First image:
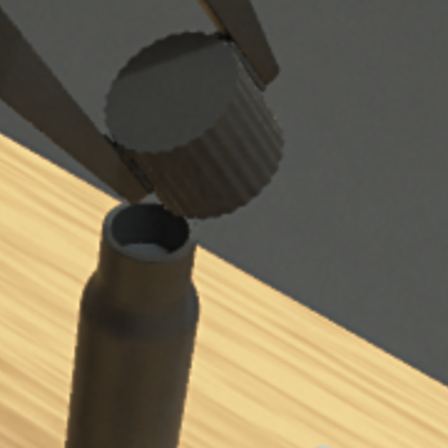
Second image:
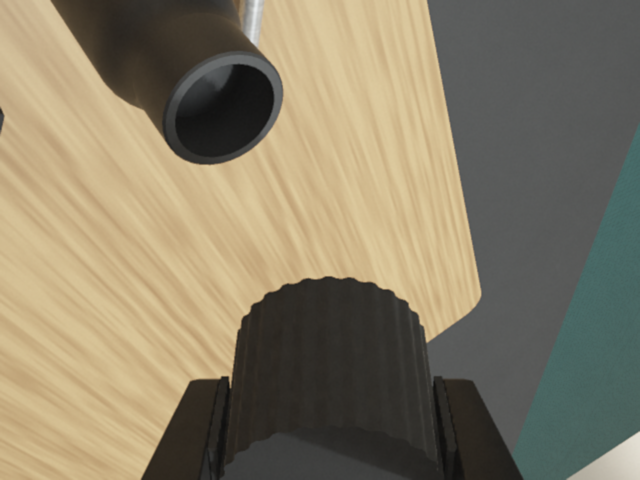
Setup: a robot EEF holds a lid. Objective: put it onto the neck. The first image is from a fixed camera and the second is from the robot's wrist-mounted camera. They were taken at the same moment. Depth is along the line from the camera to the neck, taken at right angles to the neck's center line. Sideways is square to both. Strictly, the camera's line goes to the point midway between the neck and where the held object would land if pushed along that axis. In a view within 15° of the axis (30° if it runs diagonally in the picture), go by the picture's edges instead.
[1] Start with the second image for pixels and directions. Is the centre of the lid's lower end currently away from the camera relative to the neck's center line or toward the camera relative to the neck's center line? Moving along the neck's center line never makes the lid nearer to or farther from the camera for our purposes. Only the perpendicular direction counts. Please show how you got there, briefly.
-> The second image: leading end at [331, 344], neck at [226, 112]
The first image: leading end at [217, 160], neck at [150, 229]
Let g be the gap along the axis, d the offset away from the second image's camera, and s the offset to the right in the second image
s ≈ -8.6 mm
In the second image it looks 36.4 mm out along the axis: 0.68 g + 0.74 d + 0.04 s = 36.4
In the first image it looks 15.3 mm out along the axis: 0.74 g - 0.31 d + 0.6 s = 15.3
Solving: g = 35.0 mm, d = 17.5 mm
Answer: away
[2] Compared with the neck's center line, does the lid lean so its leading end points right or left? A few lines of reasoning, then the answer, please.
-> Leading end at [331, 344]
20 mm back along its center line: [331, 460]
If it were straight, that would be at [407, 450]
The difference has a component of 64.2 px left
At about 7.56 px/mm, that's 64.2 / 7.56 = 8.5 mm
Its back end leans asin(8.5 / 20) = 25° that way, so its leading end points right
Answer: right
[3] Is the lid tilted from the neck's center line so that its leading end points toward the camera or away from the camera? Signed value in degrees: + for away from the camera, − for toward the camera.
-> 19
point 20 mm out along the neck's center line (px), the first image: [159, 159]
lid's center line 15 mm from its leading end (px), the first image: [189, 119]
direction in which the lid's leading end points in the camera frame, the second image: [0.00, -0.65, 0.76]
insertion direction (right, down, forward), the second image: [-0.51, -0.63, 0.58]
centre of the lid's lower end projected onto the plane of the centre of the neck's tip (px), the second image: [229, 202]
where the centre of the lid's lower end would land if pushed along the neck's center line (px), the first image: [198, 284]
